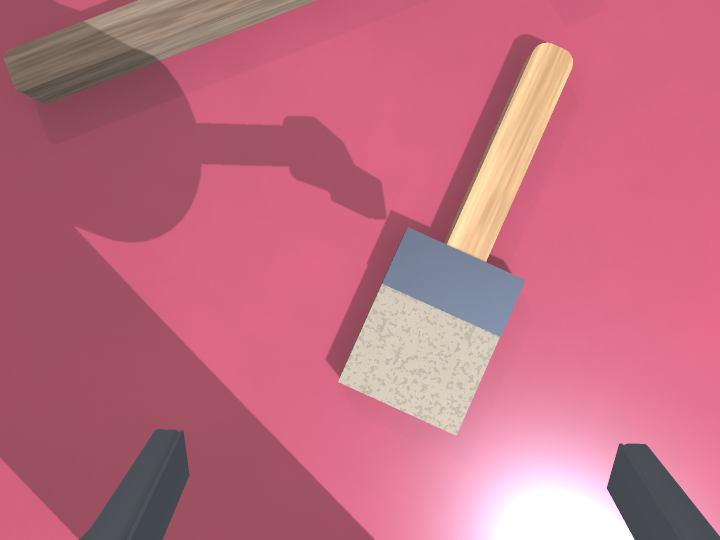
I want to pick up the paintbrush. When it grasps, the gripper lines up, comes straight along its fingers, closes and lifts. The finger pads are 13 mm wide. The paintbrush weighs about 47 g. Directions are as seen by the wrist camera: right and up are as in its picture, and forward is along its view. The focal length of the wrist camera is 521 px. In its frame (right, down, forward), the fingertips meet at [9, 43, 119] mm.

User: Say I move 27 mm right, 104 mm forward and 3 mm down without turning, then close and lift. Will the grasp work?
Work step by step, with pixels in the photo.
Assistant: Open fingertips: [331, 373] and [557, 380]
Their height above the table: 6 mm
Way in: clear.
The fingers overlap it by 9 mm from their tips.
Width at the pads: 58 mm
Once gripped, the pads press on it about 5° from head-on.
Weight: about 47 g
Center of mass: [458, 266]
The pads can hold that.
Answer: Yes.
